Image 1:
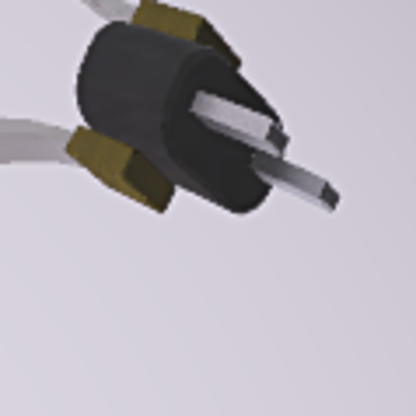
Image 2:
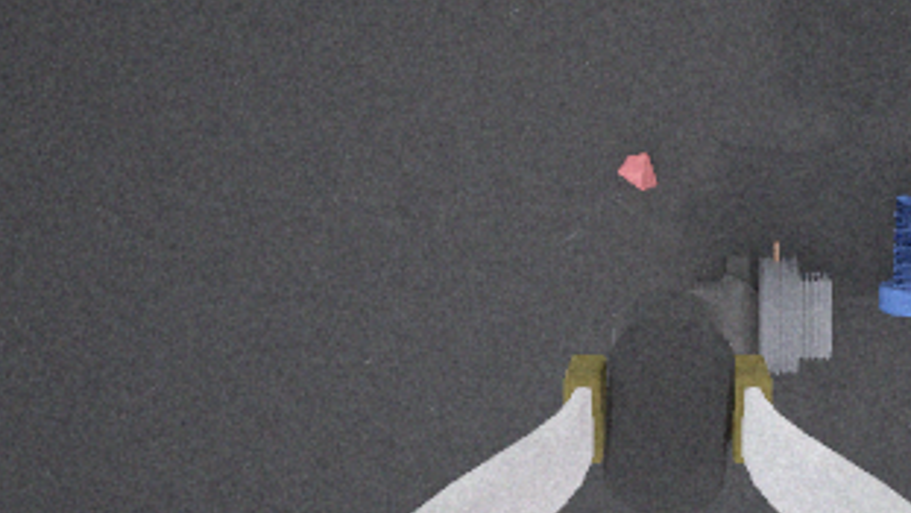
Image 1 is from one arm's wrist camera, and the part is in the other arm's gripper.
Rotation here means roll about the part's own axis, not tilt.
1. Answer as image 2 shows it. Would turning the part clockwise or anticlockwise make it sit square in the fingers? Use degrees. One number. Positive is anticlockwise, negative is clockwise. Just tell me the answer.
4

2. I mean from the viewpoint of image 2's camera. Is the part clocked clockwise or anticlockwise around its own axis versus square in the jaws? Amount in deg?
Clockwise, 4°
